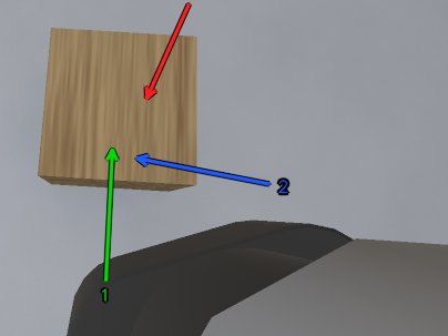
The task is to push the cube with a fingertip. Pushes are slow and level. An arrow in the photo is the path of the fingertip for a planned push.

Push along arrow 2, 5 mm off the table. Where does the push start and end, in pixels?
From [268, 183] to [137, 158]

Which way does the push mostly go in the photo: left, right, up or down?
left

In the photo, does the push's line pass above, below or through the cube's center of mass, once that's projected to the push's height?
Below it

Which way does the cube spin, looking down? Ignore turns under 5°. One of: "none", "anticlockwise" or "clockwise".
clockwise
